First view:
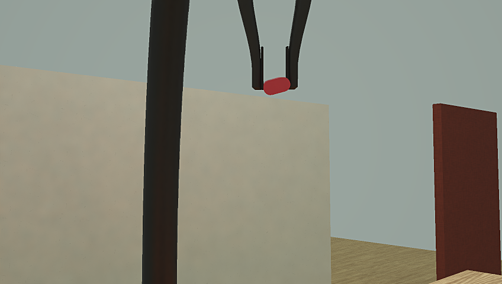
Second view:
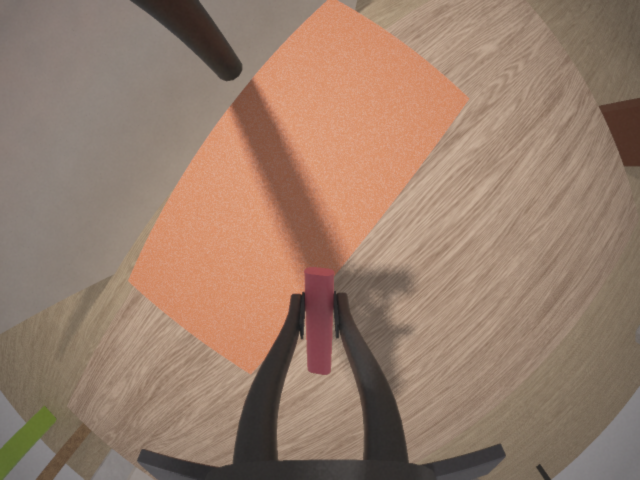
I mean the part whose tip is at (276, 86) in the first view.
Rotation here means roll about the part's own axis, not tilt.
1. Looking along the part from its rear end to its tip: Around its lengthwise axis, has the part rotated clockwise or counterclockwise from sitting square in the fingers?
Clockwise

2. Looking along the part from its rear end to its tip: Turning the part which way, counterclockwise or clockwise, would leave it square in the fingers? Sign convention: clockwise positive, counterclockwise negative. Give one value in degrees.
-14

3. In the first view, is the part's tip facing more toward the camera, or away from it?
Toward

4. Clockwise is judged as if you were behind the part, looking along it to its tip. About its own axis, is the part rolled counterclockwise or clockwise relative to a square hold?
Clockwise
